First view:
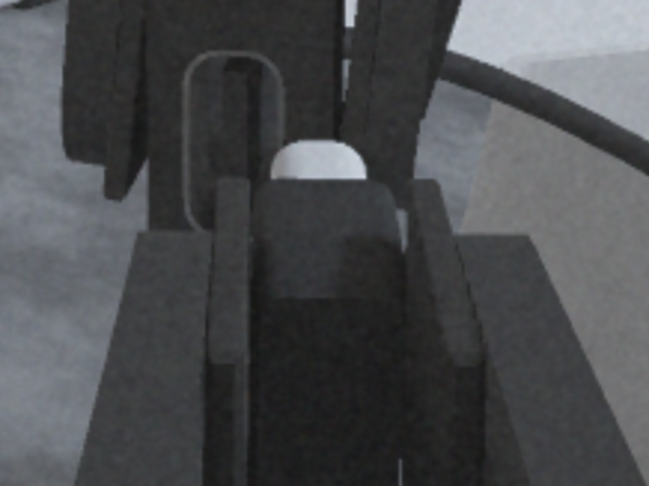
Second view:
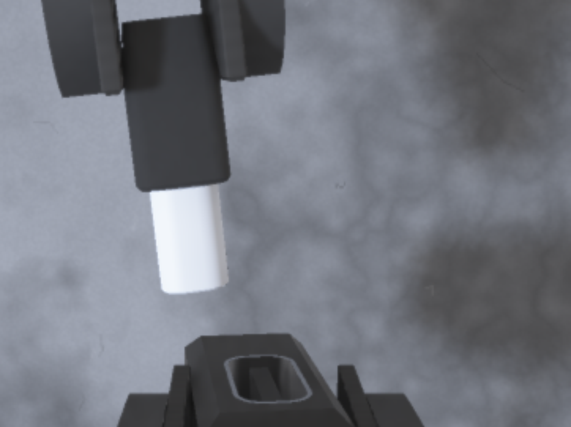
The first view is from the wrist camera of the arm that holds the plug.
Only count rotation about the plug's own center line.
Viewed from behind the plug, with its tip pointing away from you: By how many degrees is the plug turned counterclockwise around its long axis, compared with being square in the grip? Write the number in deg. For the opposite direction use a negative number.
-1
